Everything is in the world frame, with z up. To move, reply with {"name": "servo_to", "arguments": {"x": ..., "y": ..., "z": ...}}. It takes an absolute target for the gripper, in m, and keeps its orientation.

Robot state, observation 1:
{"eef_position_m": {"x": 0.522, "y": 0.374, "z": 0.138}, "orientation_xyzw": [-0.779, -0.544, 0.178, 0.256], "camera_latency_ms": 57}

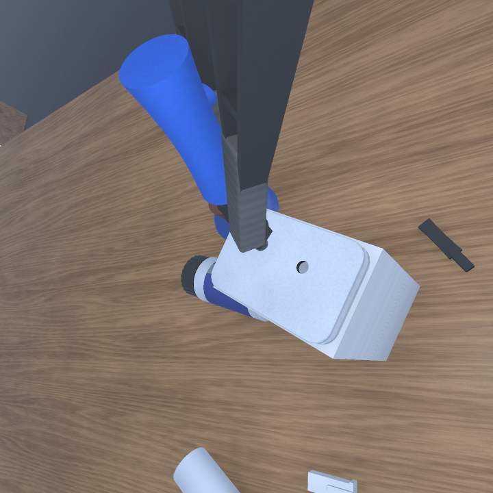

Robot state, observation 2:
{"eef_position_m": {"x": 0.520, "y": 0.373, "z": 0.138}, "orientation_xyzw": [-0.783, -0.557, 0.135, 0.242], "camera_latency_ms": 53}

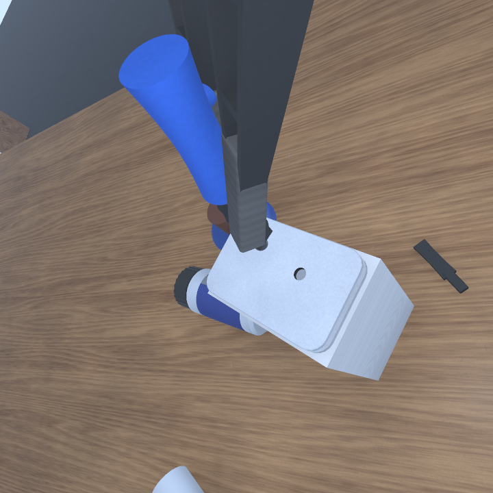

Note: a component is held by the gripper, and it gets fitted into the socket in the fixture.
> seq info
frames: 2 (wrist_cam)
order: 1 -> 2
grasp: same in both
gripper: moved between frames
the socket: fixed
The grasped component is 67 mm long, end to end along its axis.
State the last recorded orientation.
[-0.783, -0.557, 0.135, 0.242]
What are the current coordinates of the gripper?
{"x": 0.520, "y": 0.373, "z": 0.138}
